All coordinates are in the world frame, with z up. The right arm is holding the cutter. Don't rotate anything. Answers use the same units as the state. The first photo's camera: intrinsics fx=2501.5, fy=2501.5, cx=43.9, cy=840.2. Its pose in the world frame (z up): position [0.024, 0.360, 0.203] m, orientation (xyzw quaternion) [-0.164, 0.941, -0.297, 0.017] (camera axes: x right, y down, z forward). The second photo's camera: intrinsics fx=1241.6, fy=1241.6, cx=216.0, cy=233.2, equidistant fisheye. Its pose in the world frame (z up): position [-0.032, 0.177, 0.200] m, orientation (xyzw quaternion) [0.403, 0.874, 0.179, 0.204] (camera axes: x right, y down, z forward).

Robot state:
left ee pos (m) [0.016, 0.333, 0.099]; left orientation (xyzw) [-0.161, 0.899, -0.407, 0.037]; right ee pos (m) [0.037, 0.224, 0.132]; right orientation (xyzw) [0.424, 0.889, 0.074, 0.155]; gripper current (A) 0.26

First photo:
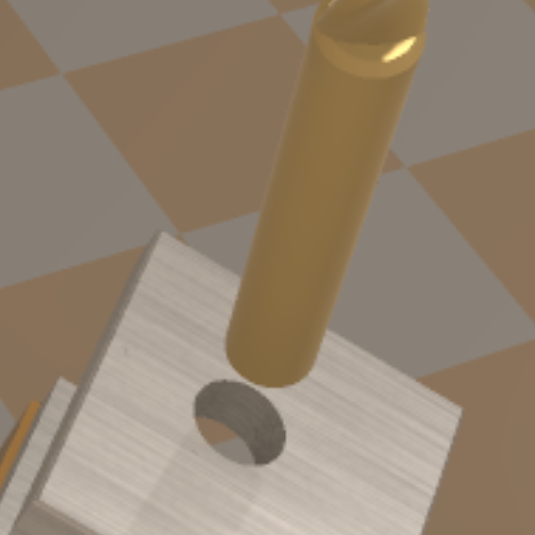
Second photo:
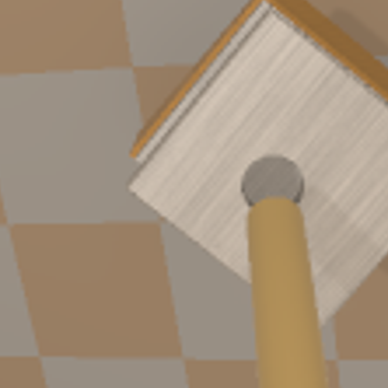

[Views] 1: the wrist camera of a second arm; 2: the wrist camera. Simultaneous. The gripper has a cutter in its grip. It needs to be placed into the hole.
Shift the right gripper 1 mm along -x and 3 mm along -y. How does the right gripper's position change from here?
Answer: [-0.001, -0.003, 0.000]
